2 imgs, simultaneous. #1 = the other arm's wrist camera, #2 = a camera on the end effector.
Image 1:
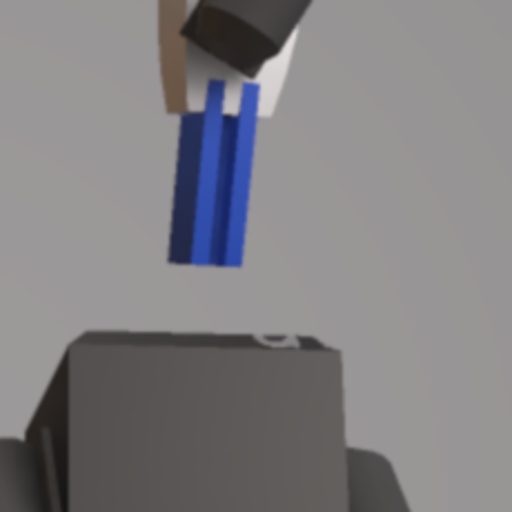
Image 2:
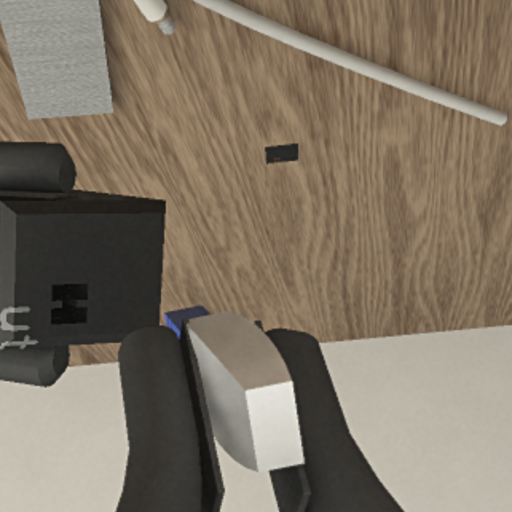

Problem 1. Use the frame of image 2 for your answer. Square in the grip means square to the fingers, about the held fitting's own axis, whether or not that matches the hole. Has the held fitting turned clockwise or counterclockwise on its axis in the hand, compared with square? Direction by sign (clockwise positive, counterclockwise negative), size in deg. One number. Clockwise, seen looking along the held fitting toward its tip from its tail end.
-13
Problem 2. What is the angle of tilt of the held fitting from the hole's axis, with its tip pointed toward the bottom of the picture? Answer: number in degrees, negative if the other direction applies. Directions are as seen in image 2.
-8
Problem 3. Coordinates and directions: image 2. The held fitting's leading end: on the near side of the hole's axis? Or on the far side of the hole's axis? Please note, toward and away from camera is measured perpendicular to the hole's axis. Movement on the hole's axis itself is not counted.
far side
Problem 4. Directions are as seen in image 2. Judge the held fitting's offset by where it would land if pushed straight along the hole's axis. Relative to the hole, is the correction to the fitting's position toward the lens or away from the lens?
Toward the lens
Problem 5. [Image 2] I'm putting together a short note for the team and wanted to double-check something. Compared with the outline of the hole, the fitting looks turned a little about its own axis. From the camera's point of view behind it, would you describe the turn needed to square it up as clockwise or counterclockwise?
Clockwise
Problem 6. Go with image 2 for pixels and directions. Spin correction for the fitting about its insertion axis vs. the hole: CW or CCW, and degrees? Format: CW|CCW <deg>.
CW 13
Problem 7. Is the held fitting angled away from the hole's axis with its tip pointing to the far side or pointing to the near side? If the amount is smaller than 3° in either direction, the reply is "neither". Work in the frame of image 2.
far side
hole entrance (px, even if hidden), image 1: [222, 367]
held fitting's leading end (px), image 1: [204, 265]
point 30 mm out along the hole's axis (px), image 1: [214, 58]
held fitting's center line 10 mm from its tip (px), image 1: [213, 162]
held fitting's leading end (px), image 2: [185, 326]
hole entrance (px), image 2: [69, 304]
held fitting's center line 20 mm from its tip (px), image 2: [214, 358]
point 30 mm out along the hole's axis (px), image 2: [173, 339]
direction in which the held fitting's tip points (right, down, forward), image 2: [-0.01, -0.23, 0.97]
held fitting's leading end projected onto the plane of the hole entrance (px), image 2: [136, 311]
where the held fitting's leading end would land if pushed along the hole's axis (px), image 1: [207, 403]
